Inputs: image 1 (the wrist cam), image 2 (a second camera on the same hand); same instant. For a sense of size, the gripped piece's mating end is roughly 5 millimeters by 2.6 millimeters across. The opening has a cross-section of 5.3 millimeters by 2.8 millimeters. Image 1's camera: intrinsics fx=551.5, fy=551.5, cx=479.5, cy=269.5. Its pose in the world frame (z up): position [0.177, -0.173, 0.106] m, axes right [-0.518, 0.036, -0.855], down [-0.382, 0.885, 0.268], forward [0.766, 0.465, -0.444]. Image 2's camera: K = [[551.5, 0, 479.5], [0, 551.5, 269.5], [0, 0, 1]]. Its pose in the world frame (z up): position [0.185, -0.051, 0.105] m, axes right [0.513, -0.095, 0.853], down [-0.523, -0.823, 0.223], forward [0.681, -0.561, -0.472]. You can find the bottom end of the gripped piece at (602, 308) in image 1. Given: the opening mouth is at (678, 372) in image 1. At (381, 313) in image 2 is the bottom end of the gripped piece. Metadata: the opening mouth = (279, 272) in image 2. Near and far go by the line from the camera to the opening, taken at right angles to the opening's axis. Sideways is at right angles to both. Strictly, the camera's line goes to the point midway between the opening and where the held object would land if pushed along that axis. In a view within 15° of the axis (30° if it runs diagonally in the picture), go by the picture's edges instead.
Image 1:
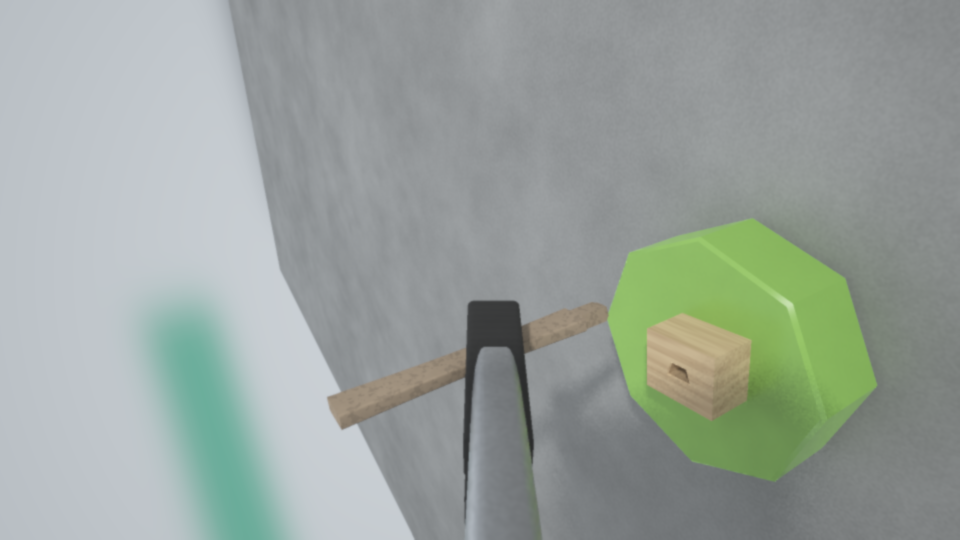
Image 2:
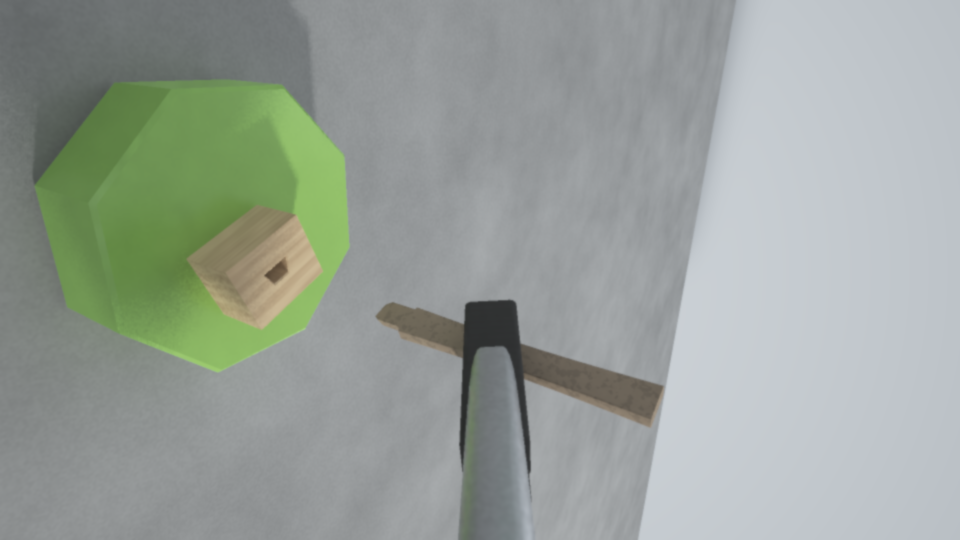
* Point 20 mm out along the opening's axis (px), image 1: (602, 411)
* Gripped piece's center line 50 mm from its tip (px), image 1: (356, 404)
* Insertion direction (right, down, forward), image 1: [0.85, -0.27, 0.44]
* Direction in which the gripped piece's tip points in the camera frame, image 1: [0.86, -0.26, 0.44]
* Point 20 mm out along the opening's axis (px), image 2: (363, 299)
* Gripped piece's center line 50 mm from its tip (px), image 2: (634, 398)
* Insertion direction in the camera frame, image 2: [-0.85, -0.22, 0.47]
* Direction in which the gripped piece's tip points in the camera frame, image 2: [-0.86, -0.22, 0.47]
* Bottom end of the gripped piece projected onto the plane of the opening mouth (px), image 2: (338, 298)
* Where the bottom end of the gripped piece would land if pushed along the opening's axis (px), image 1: (645, 291)
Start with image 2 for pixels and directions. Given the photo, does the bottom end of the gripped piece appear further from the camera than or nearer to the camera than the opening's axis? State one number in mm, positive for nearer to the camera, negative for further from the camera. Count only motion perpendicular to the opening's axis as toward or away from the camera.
-17.3
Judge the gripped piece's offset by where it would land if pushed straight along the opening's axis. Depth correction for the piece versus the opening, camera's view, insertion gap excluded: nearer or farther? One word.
nearer
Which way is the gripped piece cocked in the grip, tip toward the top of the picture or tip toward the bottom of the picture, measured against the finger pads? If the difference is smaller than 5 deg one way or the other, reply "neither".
neither
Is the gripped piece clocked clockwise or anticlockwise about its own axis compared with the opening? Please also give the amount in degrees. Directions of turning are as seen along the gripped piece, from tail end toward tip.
Clockwise, 1 deg
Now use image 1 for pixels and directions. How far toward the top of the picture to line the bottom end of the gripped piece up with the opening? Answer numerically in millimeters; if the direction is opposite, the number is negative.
-17.1
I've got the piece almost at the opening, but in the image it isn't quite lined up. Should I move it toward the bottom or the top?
bottom
